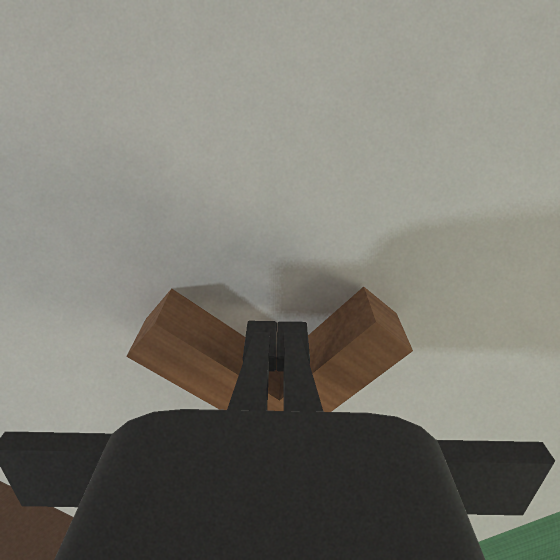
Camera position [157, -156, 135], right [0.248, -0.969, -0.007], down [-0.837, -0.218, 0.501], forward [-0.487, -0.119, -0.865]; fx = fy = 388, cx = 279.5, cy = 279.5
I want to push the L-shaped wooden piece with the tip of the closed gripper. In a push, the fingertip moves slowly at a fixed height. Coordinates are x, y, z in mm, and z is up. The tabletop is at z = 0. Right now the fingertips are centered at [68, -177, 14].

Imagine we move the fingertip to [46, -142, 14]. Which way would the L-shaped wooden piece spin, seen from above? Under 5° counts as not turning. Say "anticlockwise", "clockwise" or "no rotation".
anticlockwise

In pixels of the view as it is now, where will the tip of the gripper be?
[179, 352]

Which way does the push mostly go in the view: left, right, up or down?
left

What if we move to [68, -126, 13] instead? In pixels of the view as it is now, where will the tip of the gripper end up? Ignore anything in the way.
[145, 298]

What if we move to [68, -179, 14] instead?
[282, 329]
